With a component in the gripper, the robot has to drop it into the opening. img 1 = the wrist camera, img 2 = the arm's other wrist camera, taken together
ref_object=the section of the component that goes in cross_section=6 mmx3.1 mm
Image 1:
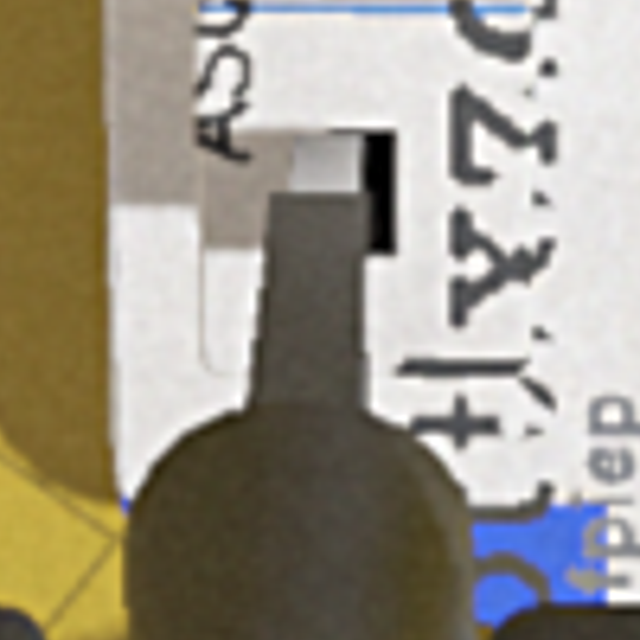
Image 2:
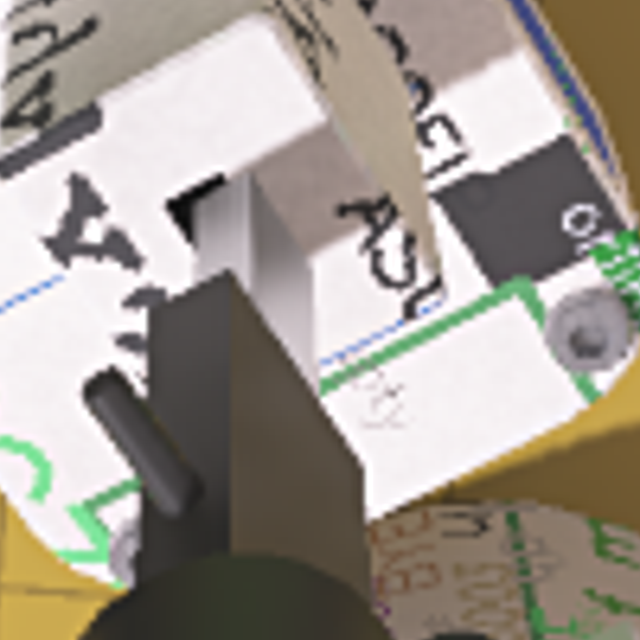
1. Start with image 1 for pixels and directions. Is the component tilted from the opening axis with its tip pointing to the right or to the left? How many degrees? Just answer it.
1° left
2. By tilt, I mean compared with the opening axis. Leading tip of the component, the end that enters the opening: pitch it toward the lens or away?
Away
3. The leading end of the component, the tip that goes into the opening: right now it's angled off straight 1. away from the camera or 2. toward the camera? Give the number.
2
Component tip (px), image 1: x=328, y=195
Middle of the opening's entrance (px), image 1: x=363, y=194
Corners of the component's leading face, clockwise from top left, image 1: x=294, y=133, x=362, y=133, x=363, y=257, x=295, y=257
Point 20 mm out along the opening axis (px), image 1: x=346, y=368
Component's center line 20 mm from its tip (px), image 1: x=315, y=384
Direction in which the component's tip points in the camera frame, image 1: [0.00, -0.22, 0.97]
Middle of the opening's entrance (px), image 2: x=223, y=236
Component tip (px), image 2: x=254, y=232
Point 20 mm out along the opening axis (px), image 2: x=237, y=470
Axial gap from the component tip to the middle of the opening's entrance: 1 mm
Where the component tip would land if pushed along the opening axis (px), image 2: x=253, y=224
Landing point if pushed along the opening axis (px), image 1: x=329, y=189
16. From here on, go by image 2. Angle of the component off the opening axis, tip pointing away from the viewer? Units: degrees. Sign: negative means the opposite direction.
1
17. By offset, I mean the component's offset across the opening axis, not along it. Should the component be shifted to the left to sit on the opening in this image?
Yes
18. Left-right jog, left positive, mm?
1 mm
